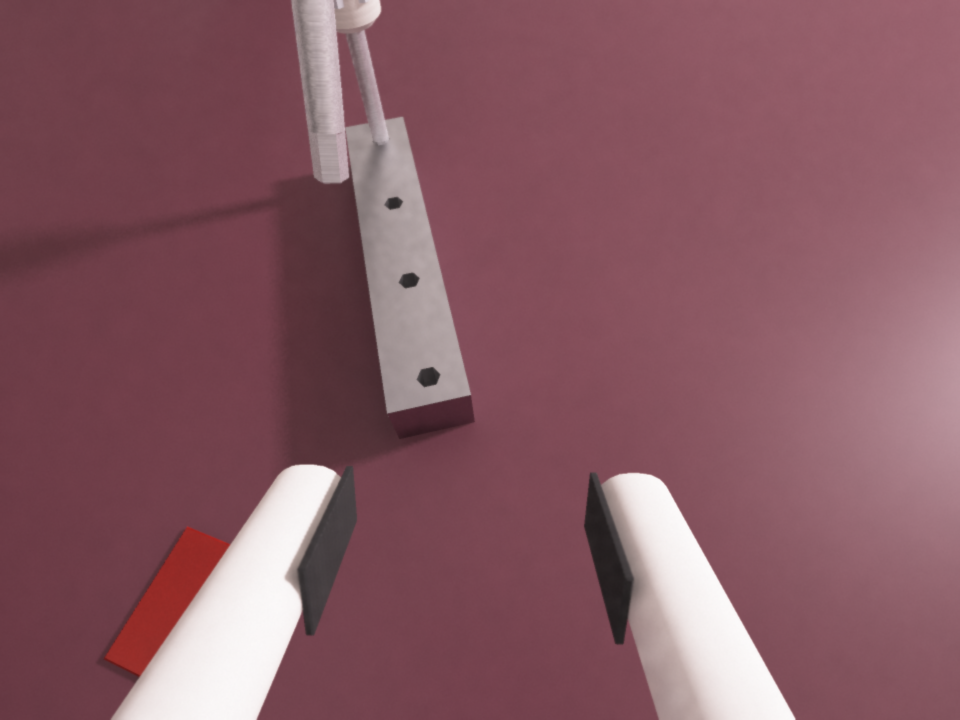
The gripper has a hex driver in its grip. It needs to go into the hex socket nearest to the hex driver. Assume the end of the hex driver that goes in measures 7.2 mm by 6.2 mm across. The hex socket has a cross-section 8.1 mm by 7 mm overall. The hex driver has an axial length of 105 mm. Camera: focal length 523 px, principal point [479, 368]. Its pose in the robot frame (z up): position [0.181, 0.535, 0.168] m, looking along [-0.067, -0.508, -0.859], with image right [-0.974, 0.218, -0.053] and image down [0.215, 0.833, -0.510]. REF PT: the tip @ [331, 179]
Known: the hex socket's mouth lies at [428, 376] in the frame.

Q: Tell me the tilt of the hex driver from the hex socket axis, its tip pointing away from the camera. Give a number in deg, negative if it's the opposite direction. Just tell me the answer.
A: -17.9

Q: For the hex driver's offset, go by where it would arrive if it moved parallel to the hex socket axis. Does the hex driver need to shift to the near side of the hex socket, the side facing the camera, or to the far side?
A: near

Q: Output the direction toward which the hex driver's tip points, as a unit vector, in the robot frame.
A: [0.19, 0.32, -0.93]

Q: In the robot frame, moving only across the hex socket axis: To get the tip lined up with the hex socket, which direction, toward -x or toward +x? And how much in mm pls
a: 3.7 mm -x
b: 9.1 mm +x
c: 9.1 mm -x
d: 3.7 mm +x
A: c

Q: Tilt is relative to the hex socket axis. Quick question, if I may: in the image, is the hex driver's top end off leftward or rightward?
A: It is off 12.9° rightward.

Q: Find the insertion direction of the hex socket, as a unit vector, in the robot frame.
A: [0.00, 0.00, -1.00]

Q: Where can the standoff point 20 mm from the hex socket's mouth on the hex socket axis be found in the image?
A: [419, 343]

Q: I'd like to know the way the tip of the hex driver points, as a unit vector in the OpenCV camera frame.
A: [-0.07, 0.78, 0.62]

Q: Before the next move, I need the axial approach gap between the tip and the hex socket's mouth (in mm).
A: 74.3 mm

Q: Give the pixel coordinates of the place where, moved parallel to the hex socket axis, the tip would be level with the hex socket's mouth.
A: [397, 361]

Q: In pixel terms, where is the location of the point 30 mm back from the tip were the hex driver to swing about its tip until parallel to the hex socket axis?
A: [277, 28]
